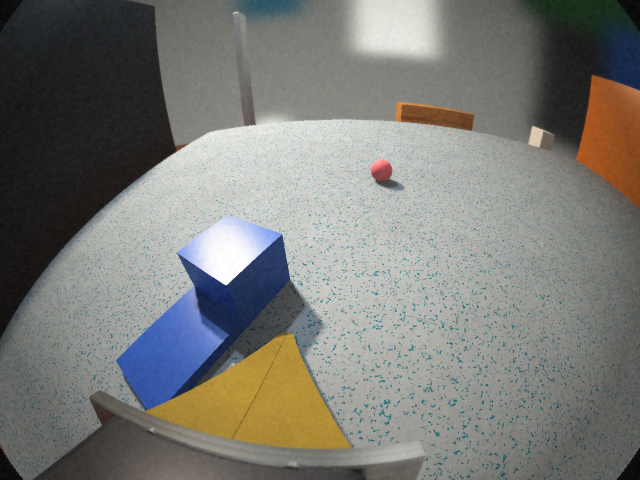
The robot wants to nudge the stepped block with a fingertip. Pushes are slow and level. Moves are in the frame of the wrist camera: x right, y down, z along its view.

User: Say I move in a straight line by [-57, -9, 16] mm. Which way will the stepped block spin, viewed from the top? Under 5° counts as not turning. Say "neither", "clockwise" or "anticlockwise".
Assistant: clockwise
